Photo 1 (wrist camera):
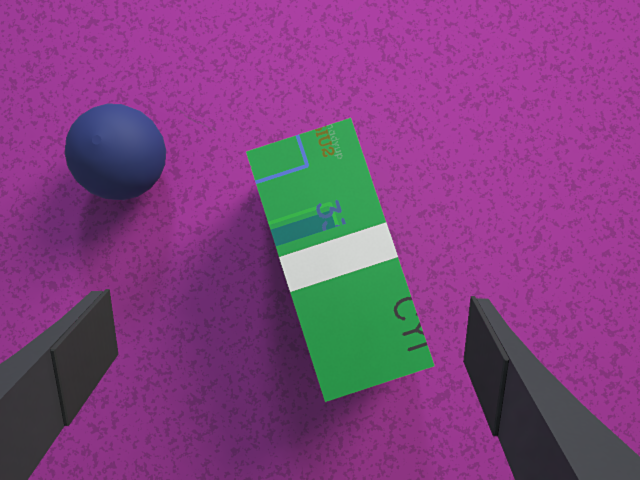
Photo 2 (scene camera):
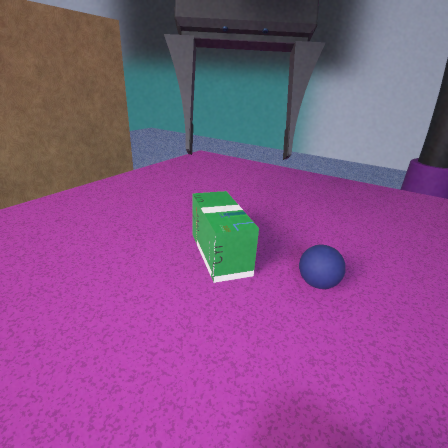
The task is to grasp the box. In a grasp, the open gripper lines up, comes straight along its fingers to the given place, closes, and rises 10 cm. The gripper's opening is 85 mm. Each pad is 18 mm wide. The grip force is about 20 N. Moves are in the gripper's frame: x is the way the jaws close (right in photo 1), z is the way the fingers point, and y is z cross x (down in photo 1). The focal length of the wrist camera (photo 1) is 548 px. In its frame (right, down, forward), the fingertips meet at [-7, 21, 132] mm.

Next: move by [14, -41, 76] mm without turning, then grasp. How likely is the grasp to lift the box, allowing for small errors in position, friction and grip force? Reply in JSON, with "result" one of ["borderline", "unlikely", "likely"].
{"result": "borderline"}
